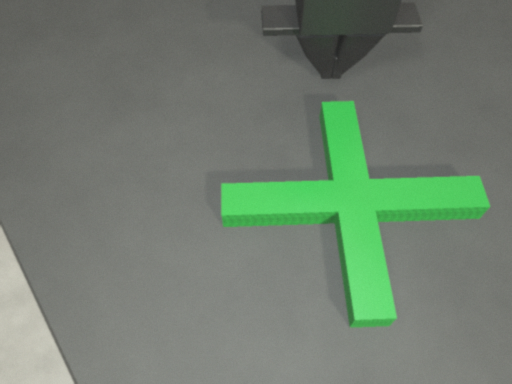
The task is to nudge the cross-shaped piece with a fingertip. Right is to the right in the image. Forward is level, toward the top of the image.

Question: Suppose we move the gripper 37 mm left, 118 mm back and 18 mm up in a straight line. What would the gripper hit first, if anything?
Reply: The cross-shaped piece
